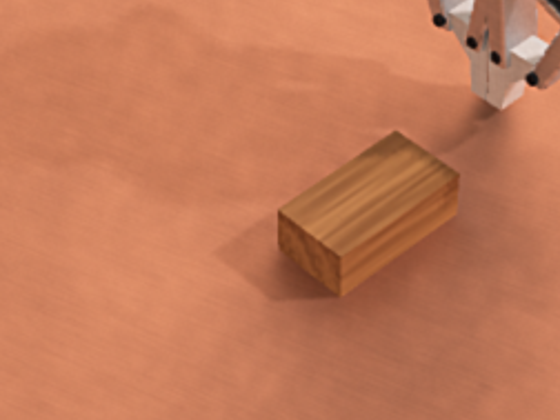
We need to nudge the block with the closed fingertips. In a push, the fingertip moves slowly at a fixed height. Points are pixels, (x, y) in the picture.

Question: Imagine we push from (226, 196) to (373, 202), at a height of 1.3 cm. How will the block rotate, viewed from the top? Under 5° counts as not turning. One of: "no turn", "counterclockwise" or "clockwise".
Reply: counterclockwise
